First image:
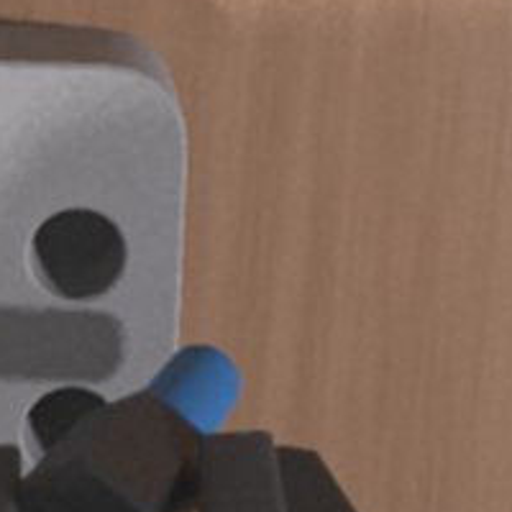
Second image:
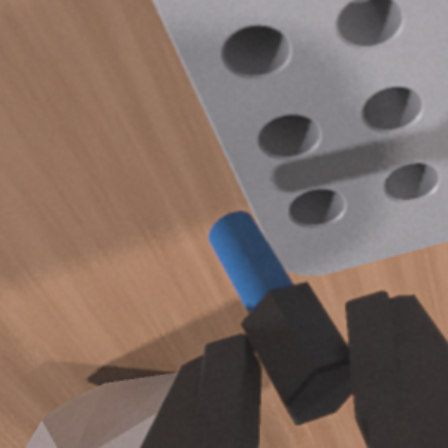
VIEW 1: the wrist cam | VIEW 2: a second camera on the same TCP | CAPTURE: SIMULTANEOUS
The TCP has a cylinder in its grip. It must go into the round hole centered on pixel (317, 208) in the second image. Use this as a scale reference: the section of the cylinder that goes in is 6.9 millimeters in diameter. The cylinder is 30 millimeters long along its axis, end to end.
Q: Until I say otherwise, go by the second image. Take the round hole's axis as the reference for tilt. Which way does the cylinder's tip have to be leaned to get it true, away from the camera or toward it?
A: Toward
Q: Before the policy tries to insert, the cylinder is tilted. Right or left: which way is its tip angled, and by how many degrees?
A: Left, 21 degrees
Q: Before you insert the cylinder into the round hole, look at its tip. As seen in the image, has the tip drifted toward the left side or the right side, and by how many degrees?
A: The left side, 21 degrees
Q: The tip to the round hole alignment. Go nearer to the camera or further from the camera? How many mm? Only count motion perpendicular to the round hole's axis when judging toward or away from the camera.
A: 6.5 mm further
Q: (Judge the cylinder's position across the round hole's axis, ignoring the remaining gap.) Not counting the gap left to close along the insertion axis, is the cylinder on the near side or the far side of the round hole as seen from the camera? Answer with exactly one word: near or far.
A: near
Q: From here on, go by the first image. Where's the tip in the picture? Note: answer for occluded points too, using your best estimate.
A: [204, 380]
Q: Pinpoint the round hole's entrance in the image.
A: [76, 255]
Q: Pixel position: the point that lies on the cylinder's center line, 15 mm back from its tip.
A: [150, 448]
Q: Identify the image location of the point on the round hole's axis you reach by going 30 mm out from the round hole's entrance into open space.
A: [71, 389]
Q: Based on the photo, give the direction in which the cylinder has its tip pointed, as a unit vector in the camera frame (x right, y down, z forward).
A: [0.25, -0.07, 0.97]
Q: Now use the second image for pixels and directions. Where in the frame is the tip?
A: [229, 227]
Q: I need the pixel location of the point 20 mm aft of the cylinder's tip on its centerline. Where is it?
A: [290, 330]
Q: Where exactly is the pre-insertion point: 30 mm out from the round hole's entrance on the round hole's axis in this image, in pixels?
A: [344, 388]
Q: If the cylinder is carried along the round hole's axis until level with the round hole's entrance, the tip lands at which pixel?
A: [228, 192]
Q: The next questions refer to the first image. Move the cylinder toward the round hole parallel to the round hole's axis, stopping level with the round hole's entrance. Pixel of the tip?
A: [198, 351]
